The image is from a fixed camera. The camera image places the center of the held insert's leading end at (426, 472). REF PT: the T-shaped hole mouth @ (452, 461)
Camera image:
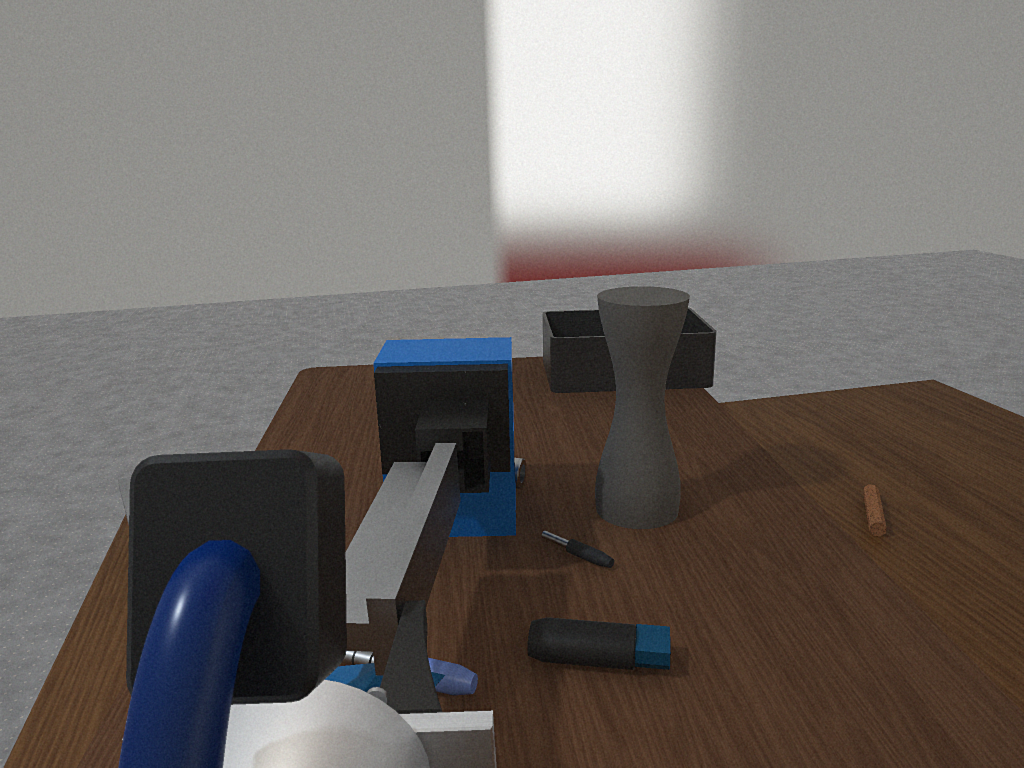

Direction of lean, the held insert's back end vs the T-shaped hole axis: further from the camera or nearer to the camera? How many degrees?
further, 3 degrees
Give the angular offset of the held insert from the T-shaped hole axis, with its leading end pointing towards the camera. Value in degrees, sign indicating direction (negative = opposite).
3
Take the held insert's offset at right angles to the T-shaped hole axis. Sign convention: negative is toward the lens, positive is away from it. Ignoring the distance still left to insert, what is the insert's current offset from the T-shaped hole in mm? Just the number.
2.9
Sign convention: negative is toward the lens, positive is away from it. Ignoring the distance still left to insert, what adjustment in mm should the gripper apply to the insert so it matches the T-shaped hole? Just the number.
-2.9
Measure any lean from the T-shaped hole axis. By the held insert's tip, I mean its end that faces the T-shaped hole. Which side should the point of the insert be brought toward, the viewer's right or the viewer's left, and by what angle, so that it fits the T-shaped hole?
The viewer's left, 5°
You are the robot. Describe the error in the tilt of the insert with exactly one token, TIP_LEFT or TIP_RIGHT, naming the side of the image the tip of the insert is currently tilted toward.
TIP_RIGHT
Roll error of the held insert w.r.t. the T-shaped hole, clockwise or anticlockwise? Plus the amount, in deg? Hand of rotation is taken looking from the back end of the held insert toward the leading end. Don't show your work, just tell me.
anticlockwise, 1 degree
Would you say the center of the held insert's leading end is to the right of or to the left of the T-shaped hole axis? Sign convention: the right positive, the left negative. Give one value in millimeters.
-9.9
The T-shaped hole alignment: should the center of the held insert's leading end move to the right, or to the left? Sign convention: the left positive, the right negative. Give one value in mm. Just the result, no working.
-9.9
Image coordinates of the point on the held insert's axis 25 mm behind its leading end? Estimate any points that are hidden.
(414, 500)
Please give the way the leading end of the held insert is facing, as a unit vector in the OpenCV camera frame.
[0.09, -0.34, 0.94]
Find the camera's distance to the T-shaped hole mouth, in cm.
35.2 cm
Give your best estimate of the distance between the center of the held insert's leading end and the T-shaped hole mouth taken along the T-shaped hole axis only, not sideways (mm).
9.9 mm
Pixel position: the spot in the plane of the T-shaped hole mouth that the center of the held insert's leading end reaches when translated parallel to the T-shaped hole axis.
(429, 462)
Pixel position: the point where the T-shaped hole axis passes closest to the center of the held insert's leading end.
(450, 470)
